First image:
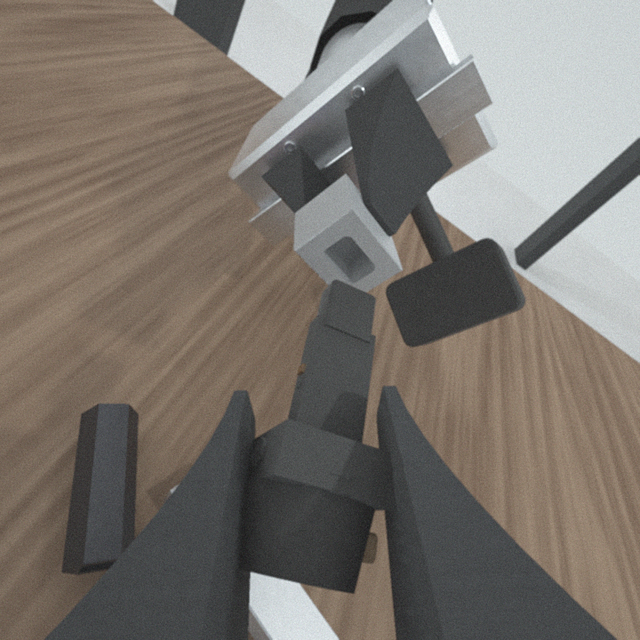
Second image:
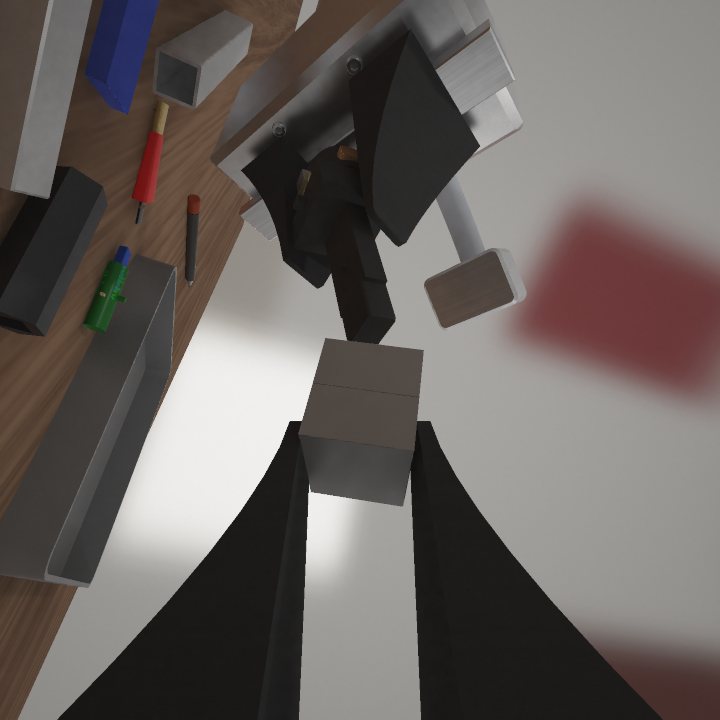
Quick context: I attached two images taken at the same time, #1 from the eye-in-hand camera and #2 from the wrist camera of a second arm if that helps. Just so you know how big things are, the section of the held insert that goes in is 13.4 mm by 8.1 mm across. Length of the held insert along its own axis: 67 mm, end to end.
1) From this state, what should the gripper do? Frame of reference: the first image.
Swing the held insert's tail end 14.9° right and 14.4° towards the camera, pivoting on its tip. Turn it 24.9° clockwise, as seen from its tail end. Shift the held insert 2 mm right and 2 mm towards the camera. Then guide it straight in.
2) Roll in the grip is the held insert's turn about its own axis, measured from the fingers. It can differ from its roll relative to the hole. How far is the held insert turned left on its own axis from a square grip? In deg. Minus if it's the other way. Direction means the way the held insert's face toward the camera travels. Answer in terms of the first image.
-25.4
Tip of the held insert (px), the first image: [349, 294]
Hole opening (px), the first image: [349, 261]
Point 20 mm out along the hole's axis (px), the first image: [356, 303]
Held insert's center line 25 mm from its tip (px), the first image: [334, 377]
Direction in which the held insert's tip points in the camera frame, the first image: [0.18, -0.83, 0.52]
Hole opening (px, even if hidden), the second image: [372, 379]
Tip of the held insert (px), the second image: [371, 333]
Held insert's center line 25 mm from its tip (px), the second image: [354, 264]
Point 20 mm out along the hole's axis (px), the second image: [383, 318]
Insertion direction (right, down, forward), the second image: [-0.16, 0.77, -0.62]
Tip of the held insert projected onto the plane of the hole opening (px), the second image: [363, 376]
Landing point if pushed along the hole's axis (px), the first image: [345, 266]
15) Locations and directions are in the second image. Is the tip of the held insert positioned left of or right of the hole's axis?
Left
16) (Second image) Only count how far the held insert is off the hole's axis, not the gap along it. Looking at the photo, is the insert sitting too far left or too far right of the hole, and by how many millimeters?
Too far left, 2 mm
